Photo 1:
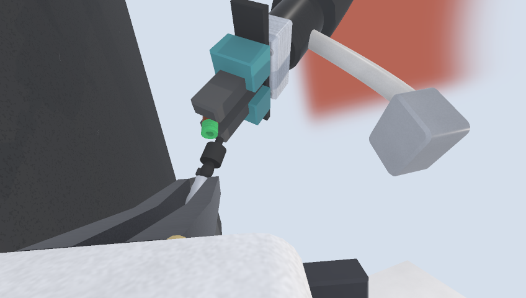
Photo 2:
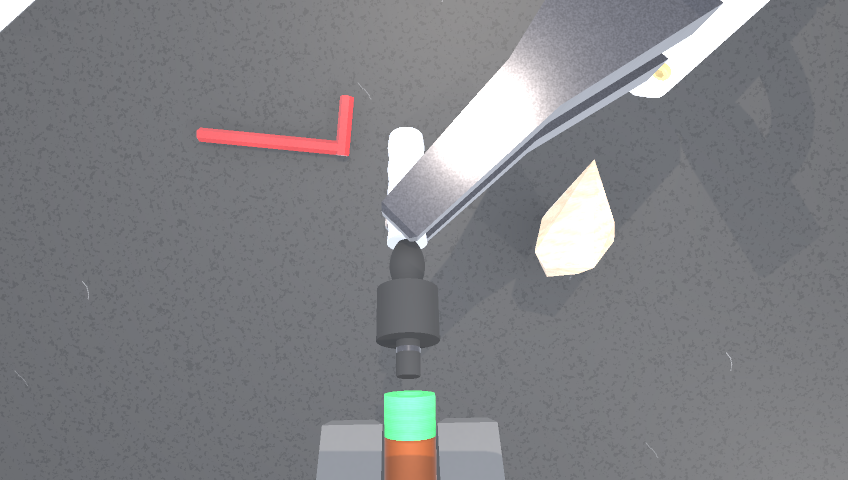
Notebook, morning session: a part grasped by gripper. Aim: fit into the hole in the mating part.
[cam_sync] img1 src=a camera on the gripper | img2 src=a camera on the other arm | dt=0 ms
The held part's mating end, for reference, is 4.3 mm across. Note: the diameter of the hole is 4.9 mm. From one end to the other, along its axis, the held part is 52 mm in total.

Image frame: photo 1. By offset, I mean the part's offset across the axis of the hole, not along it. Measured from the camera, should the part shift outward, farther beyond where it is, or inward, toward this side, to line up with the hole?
Outward
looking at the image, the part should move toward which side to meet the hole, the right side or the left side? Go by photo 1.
the left side
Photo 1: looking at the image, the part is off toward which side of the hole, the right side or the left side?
the right side
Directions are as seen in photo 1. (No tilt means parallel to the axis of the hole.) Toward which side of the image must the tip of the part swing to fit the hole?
Left
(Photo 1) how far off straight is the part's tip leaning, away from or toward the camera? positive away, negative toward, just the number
-4°
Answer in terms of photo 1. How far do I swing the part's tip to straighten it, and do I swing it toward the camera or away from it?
4°, away from the camera
